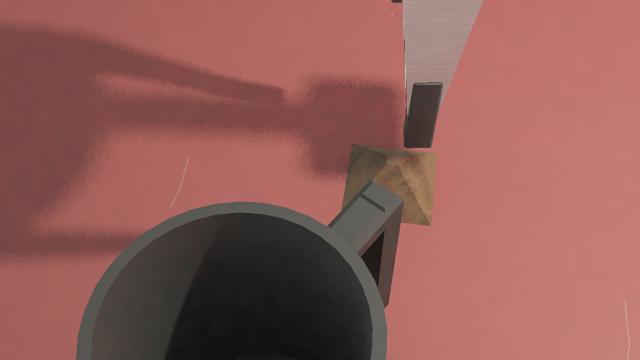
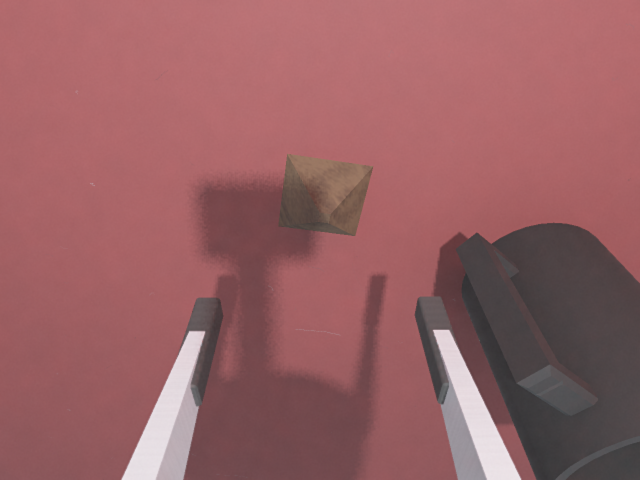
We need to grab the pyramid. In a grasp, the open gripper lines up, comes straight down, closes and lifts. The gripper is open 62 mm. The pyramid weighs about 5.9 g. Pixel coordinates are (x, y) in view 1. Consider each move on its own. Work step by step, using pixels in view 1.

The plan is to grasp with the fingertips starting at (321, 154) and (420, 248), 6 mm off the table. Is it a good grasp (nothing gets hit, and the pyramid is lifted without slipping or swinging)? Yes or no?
Way in: clear.
The fingers overlap it by 5 mm from their tips.
They meet a corner or a slope.
That's too steep for friction to hold.
Answer: No

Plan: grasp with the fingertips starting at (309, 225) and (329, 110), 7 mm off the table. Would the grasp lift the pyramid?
Way in: clear.
Between the pads: nothing. They close 15 mm to the side of it.
Answer: No
